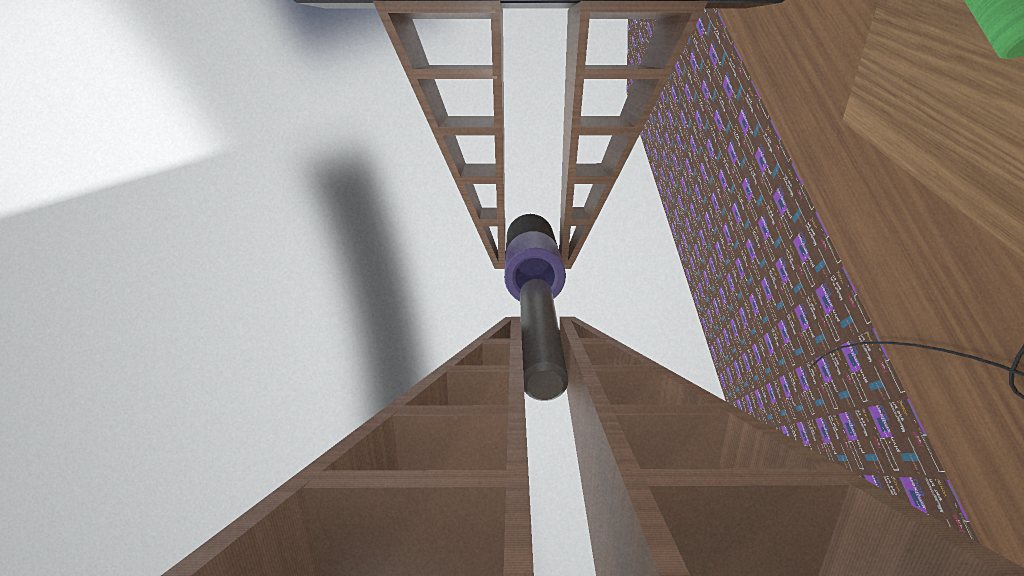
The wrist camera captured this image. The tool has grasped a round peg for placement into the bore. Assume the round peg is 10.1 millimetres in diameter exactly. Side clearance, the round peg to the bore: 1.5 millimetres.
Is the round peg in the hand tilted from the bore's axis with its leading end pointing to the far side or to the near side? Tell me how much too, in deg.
Near side, 0.8 degrees
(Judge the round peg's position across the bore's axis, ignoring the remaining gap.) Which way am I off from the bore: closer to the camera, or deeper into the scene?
Deeper into the scene.
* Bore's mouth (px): (535, 277)
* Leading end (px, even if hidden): (536, 292)
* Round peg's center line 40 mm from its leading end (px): (542, 362)
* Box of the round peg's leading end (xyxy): [524, 281, 547, 302]
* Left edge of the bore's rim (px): (515, 280)
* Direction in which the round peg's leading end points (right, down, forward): [0.00, -0.40, 0.92]
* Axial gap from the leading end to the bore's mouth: 5.1 mm
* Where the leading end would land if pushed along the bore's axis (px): (535, 286)
